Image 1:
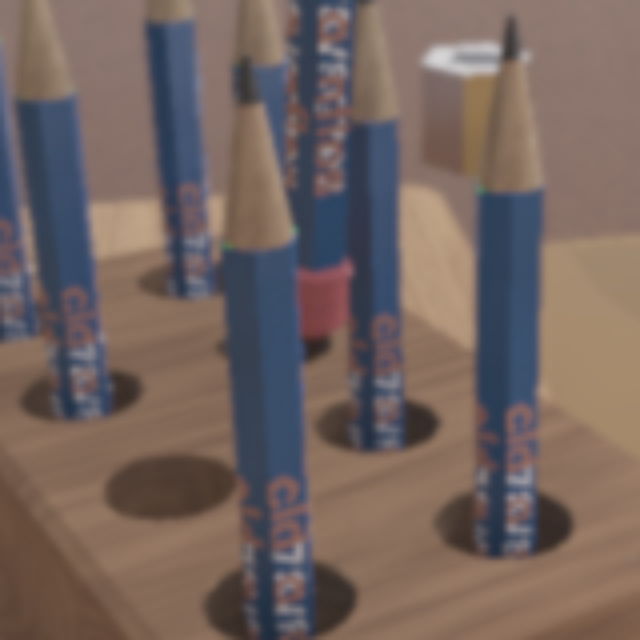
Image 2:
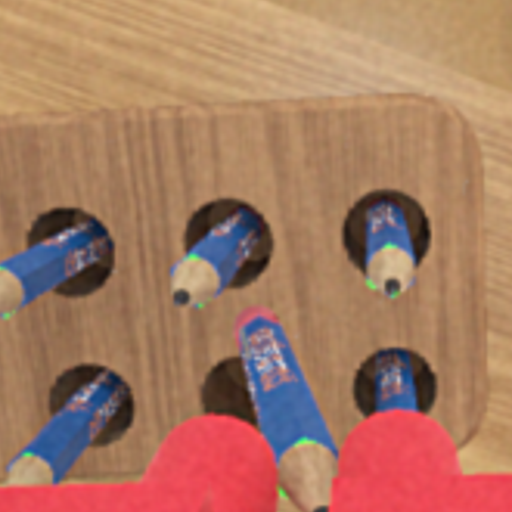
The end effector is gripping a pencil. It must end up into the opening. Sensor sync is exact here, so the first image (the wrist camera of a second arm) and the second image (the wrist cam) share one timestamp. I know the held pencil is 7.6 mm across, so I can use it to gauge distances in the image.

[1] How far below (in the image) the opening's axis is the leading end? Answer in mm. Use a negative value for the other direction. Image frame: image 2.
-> -16.7

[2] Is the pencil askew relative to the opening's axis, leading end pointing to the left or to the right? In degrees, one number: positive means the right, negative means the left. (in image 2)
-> -9

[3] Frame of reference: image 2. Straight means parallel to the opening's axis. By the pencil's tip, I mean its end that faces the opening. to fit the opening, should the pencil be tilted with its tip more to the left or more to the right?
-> right

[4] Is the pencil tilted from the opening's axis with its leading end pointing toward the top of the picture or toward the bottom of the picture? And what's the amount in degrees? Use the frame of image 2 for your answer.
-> 0 degrees

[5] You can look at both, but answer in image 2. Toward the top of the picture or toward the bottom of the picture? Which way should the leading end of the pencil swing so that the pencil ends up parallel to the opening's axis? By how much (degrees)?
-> 0 degrees

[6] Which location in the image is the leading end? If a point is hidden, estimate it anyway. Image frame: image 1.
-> (312,324)

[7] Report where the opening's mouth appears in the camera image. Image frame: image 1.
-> (169,484)

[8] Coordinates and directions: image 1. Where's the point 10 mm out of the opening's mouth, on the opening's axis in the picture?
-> (162,407)

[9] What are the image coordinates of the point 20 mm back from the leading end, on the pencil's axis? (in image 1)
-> (317,164)

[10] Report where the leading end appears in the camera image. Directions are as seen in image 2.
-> (256,327)

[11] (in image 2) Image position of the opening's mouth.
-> (243,397)

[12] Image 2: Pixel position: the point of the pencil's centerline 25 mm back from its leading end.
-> (269,363)

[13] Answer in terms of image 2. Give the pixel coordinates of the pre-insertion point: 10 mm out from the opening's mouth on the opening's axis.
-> (237,412)

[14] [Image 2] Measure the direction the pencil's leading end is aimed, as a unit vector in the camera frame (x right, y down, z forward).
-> [-0.18, -0.34, 0.92]

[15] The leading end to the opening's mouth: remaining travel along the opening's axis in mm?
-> 18.3 mm

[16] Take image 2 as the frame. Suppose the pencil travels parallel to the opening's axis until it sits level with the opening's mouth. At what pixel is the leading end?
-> (266,306)

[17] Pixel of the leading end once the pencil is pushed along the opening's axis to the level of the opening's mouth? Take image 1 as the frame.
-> (319,466)
